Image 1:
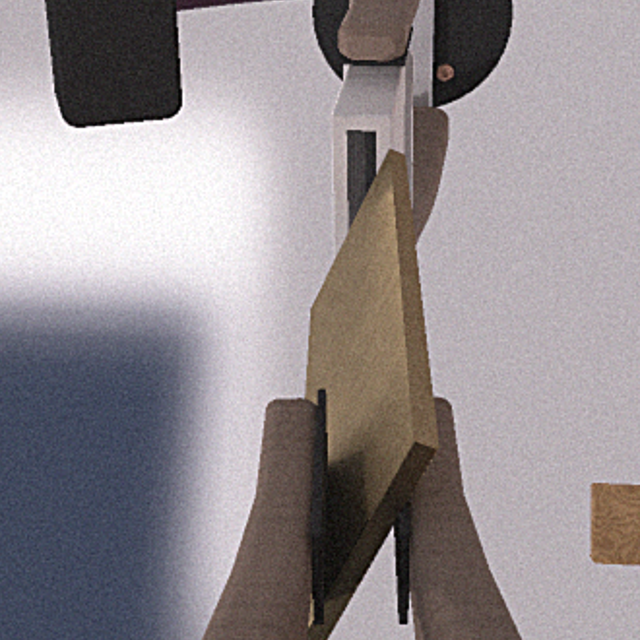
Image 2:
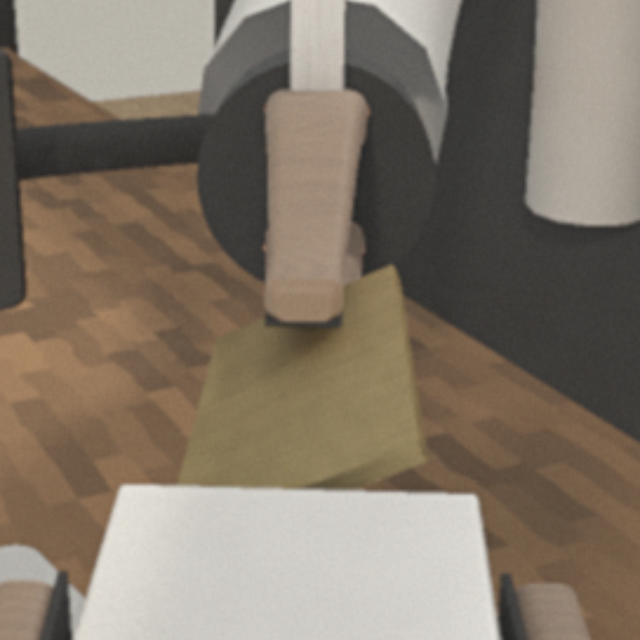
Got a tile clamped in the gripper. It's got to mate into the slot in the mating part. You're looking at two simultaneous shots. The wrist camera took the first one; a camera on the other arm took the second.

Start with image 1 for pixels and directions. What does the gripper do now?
Swing the tile's back end 6° left, pivoting on its leading end. Turn it 24° counterclockwise, as seen from its back end. Then guide it straight in.

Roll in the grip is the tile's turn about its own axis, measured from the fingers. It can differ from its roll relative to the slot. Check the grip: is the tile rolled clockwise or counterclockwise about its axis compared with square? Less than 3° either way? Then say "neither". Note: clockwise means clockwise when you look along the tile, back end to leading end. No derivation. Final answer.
clockwise
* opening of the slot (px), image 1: (362, 224)
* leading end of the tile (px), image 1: (356, 233)
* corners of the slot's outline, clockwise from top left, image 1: (346, 130), (376, 130), (376, 312), (349, 311)
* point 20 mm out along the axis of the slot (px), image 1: (349, 282)
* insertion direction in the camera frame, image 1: [0.11, -0.42, 0.90]
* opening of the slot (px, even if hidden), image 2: (297, 527)
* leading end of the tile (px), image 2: (293, 501)
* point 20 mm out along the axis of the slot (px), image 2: (303, 442)
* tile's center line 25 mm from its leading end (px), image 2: (299, 421)
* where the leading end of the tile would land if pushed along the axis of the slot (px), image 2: (291, 523)
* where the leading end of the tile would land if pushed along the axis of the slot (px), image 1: (359, 221)

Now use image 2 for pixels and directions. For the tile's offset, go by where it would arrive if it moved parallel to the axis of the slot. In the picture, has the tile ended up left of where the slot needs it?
Yes

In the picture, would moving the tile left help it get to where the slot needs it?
No
